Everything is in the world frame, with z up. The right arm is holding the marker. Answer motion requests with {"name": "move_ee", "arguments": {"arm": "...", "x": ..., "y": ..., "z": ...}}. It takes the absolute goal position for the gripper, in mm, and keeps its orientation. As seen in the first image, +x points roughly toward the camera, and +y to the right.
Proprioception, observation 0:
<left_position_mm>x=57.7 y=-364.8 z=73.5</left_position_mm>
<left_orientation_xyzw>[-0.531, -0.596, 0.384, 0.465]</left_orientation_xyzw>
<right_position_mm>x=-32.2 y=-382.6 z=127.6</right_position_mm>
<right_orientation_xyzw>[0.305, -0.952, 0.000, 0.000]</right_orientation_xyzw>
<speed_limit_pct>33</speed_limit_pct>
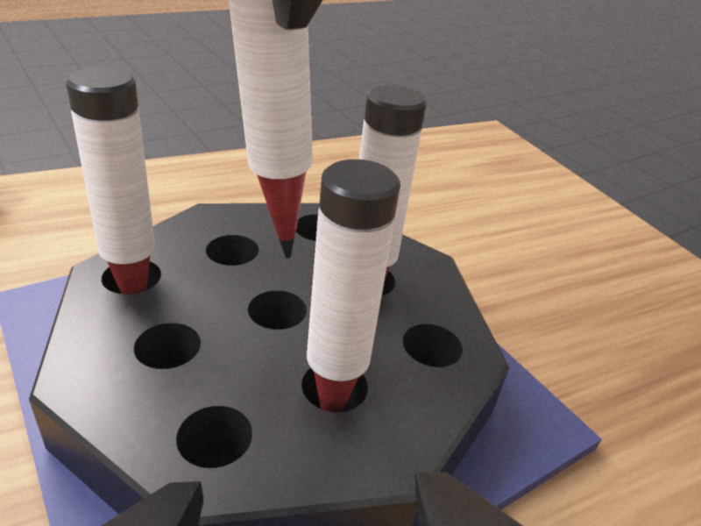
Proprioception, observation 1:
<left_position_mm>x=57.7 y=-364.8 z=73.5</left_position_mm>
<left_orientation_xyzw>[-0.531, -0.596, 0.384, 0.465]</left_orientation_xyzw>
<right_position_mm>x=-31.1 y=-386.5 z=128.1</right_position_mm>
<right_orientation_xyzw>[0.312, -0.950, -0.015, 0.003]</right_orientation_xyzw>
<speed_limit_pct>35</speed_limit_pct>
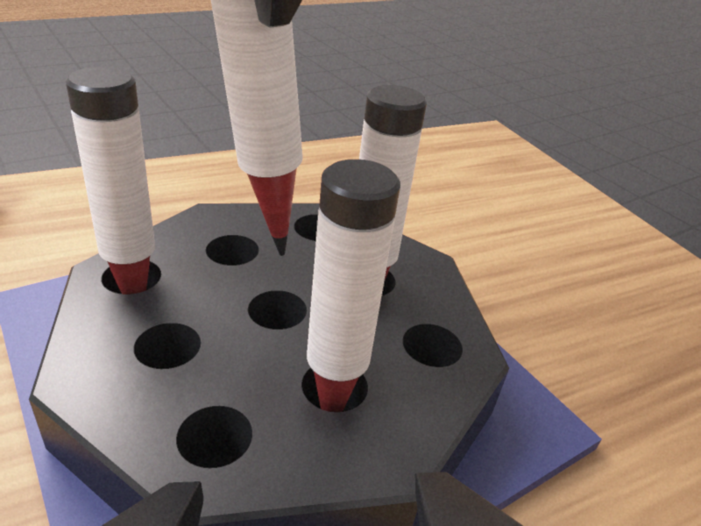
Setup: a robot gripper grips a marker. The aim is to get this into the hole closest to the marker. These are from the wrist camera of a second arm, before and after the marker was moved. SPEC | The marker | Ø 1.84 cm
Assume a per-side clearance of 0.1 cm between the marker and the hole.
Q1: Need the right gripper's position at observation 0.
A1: x=-32.2 y=-382.6 z=127.6
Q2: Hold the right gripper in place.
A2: {"name": "move_ee", "arguments": {"arm": "right", "x": -31.1, "y": -386.5, "z": 128.1}}
